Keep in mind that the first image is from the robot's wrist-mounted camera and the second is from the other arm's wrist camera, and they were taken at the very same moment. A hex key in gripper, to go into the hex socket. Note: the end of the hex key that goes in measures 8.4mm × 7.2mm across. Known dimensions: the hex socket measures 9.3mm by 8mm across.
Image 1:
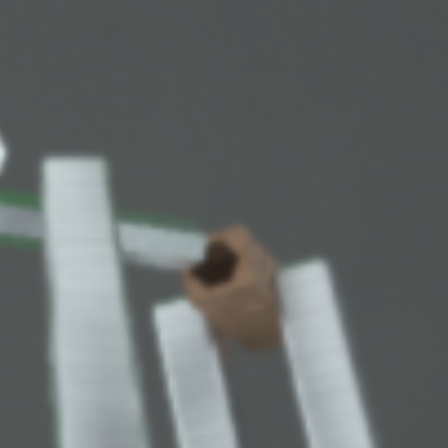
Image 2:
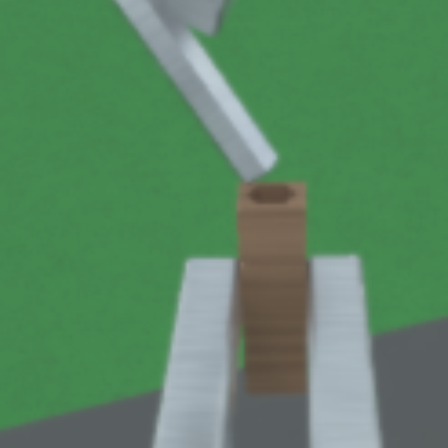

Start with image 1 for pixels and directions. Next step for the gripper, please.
Swing the hex key's back end 31° to the right and 4° toward the top of the picture, pivoting on its tip. Move the hex key 2.6 mm to the right and 2.6 mm toward the bottom of the picture. Then guide it straight in.
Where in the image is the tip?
[193, 245]
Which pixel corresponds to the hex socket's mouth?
[214, 263]
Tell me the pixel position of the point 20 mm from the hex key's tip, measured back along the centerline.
[100, 232]
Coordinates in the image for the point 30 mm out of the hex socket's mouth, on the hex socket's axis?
[154, 208]
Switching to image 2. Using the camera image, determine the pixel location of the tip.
[259, 171]
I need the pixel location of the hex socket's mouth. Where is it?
[271, 194]
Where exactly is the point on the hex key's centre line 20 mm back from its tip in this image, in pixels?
[196, 81]
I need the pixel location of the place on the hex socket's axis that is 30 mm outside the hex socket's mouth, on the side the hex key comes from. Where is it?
[266, 30]
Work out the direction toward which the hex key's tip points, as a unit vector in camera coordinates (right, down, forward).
[0.52, 0.74, 0.42]
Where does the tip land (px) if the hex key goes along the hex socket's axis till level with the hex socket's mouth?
[260, 186]
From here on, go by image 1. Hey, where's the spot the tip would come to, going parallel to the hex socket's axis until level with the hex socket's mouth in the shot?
[198, 251]
